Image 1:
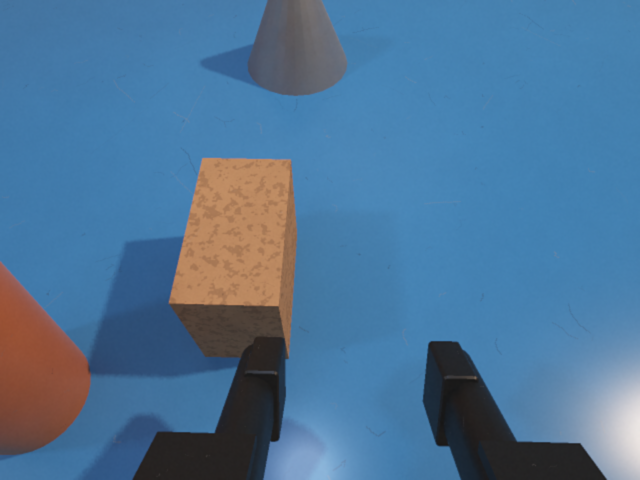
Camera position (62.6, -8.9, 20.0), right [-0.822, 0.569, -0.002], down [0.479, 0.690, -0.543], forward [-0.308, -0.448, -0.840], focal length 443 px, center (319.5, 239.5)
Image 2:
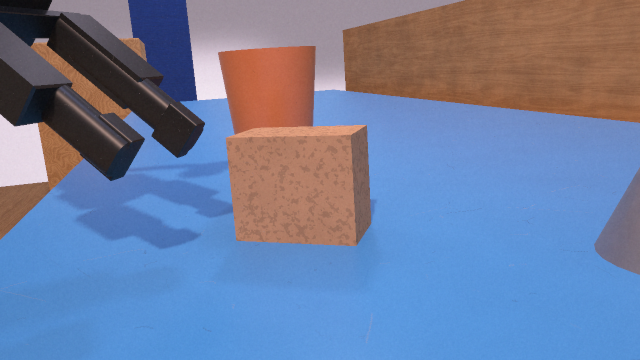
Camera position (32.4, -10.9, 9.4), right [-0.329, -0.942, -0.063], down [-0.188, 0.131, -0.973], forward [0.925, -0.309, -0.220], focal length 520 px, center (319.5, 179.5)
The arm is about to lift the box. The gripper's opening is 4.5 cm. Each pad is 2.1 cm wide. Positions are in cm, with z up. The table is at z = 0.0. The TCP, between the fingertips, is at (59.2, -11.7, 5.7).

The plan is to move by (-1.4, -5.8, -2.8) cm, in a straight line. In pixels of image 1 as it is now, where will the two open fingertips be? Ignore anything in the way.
(248, 263) and (349, 265)

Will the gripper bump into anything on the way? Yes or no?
Yes

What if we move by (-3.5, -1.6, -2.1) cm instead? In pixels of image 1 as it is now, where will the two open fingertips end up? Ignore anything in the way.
(340, 301) and (452, 304)

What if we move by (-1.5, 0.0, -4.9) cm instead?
(323, 382) and (429, 385)

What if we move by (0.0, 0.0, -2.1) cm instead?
(289, 386) and (413, 389)
